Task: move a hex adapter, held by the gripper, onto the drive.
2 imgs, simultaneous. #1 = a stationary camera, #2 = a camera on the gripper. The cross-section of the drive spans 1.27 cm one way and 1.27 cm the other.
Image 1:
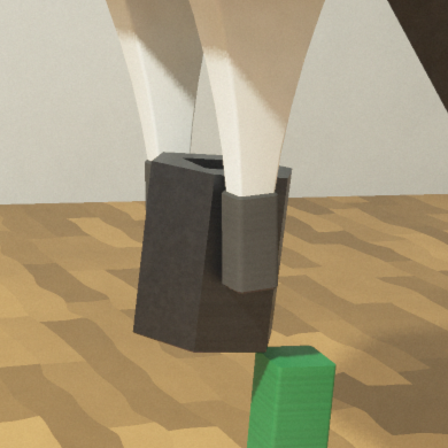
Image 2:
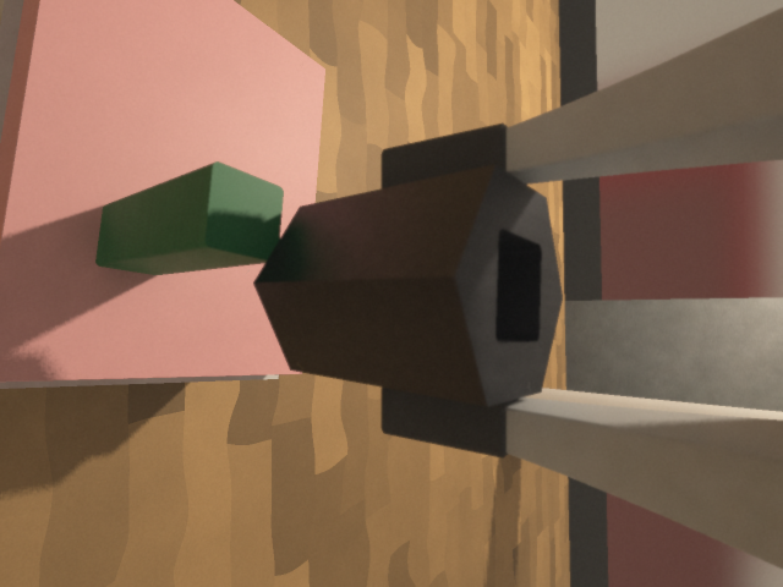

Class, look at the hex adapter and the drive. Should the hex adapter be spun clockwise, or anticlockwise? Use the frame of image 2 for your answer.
clockwise
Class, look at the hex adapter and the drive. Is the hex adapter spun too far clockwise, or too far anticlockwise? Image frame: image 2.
anticlockwise
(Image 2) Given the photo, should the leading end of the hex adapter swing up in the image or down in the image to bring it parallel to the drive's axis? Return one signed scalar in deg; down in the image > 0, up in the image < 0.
+1
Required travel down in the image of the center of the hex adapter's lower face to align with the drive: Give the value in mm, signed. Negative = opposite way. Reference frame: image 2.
-14.0
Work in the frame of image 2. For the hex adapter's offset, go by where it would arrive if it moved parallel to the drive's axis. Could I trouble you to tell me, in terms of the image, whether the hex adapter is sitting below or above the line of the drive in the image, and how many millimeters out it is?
Below, 14.0 mm
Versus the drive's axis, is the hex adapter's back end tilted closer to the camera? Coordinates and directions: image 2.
yes
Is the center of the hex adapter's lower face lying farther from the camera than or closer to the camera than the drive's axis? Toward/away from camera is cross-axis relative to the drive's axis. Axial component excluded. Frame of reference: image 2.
farther
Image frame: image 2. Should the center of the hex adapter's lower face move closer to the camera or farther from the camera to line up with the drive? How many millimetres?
13.0 mm closer
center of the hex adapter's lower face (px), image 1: x=203, y=333
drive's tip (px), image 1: x=295, y=356
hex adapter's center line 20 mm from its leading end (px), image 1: x=214, y=238
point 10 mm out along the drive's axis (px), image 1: x=300, y=308
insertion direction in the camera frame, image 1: [-0.06, 0.98, 0.21]
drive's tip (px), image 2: x=247, y=214
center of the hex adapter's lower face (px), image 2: x=329, y=291
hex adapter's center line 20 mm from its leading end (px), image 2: x=421, y=290
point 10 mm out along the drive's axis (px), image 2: x=290, y=204
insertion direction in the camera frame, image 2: [-0.79, 0.02, 0.61]
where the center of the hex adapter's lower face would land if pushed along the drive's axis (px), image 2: x=321, y=291
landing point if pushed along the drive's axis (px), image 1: x=202, y=342
